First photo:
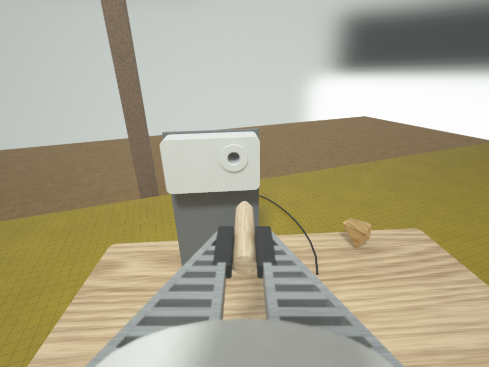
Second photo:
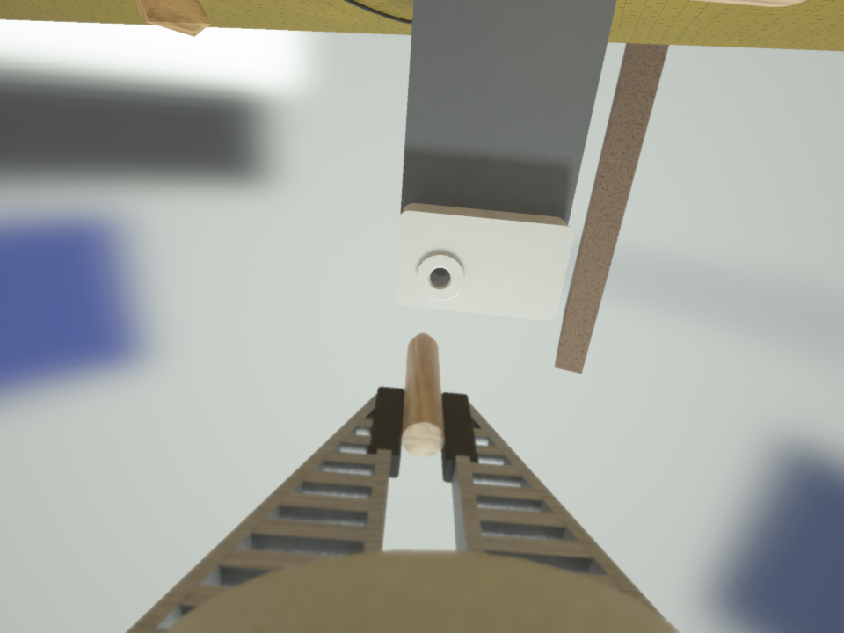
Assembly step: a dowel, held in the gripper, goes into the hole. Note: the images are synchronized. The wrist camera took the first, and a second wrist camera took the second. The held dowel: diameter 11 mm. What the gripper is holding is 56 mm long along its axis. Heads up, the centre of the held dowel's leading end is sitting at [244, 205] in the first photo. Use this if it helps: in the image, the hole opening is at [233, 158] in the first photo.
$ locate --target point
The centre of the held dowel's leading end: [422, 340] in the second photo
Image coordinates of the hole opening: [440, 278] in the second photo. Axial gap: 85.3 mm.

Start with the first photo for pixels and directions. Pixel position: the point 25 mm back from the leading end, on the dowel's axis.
[244, 227]
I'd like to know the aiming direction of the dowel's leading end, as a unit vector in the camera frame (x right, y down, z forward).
[0.00, -0.40, 0.91]
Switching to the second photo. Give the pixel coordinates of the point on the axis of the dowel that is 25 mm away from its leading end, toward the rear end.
[422, 376]
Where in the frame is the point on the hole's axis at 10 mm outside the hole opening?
[439, 284]
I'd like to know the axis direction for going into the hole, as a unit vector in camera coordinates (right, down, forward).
[0.07, -0.40, 0.91]
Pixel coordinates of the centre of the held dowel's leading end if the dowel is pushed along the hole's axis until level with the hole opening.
[434, 269]
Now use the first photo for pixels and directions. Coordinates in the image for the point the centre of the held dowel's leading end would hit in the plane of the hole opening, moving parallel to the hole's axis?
[237, 162]
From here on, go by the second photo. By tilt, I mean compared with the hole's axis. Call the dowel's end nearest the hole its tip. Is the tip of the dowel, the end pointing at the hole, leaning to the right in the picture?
No
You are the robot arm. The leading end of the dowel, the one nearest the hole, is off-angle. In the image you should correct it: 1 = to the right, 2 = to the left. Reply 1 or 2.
1
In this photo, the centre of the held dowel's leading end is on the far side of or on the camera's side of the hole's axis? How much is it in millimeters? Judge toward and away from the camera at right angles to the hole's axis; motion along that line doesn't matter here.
4 mm to the camera's side
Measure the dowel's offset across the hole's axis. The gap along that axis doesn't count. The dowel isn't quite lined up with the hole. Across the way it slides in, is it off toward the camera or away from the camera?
toward
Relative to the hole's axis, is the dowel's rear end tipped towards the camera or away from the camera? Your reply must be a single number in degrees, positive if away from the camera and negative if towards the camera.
-1
